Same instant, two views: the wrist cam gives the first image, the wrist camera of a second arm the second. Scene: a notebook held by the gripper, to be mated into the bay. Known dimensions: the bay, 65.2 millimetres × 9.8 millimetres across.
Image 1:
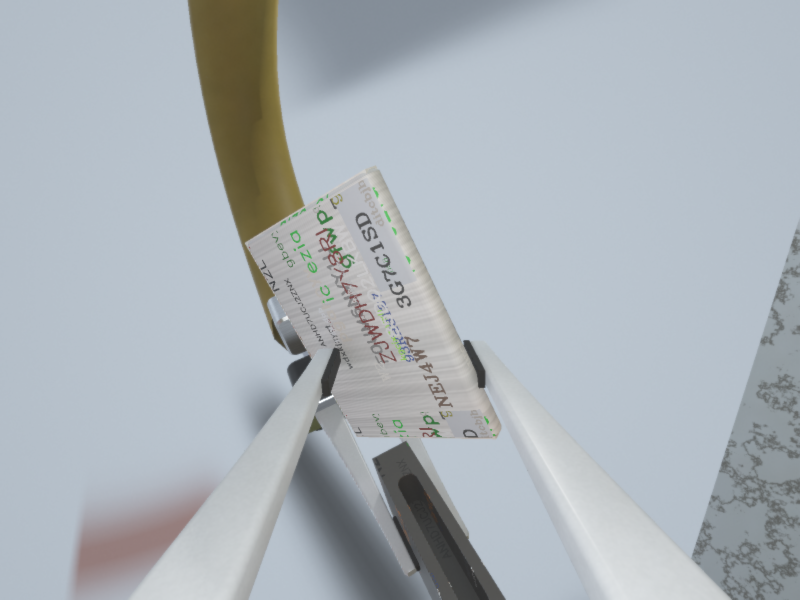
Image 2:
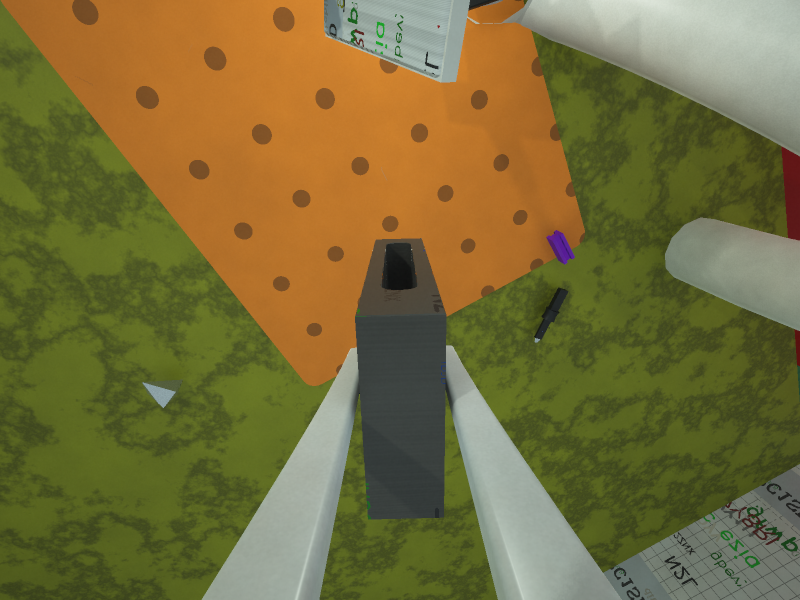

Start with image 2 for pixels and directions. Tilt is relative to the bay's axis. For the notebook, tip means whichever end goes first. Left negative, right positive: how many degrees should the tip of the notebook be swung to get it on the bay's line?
7°
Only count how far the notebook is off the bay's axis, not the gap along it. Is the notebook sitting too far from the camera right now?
Yes
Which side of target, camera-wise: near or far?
Far.
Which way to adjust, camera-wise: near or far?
Near.
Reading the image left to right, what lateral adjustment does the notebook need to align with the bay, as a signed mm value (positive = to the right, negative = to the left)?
+3.8 mm
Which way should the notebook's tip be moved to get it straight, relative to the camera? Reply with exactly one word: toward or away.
toward
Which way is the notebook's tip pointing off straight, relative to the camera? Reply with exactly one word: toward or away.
away
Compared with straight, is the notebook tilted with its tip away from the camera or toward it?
It's tilted with its tip away from the camera.
